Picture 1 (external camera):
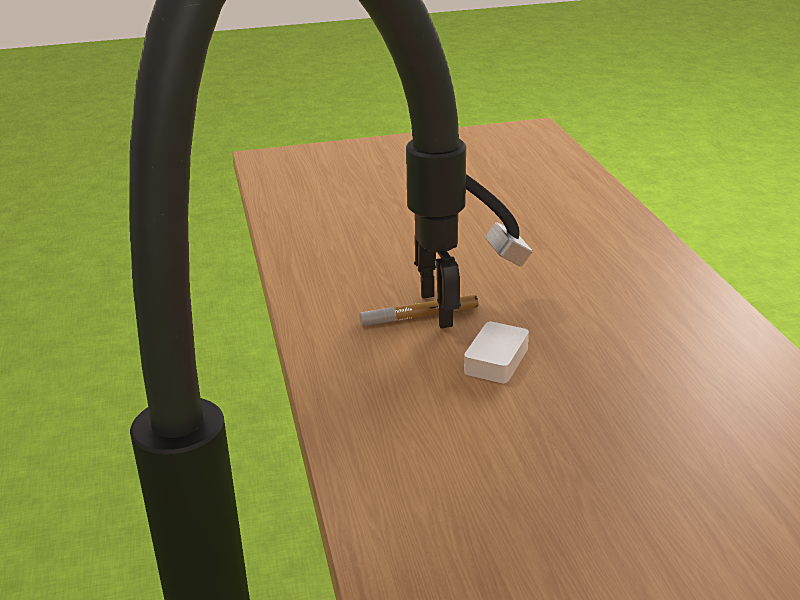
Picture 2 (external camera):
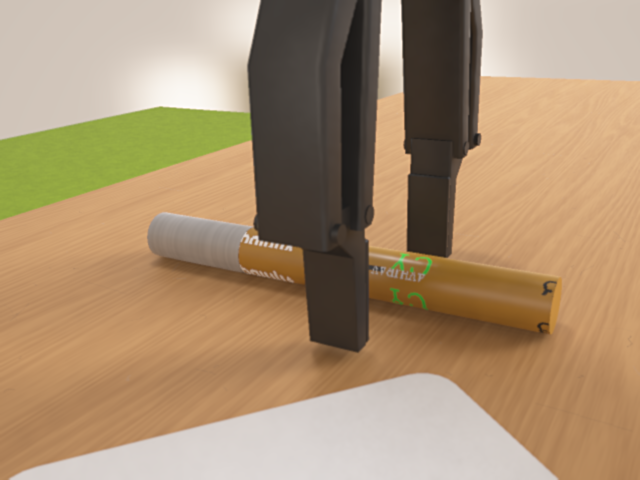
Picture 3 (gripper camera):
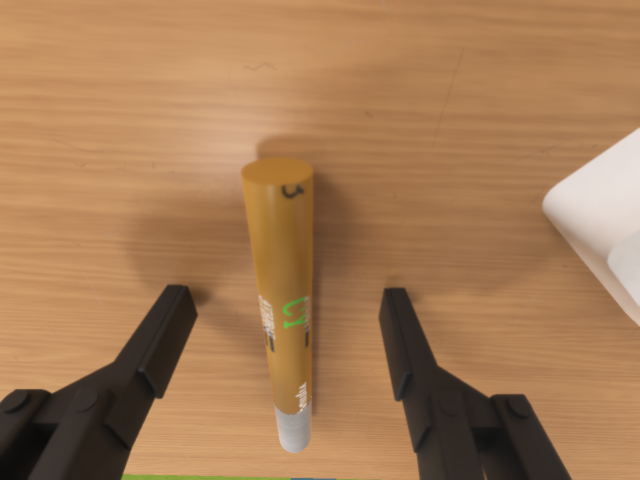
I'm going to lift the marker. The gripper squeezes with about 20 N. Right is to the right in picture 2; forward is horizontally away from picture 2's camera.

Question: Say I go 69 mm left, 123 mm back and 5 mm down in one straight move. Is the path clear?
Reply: No.
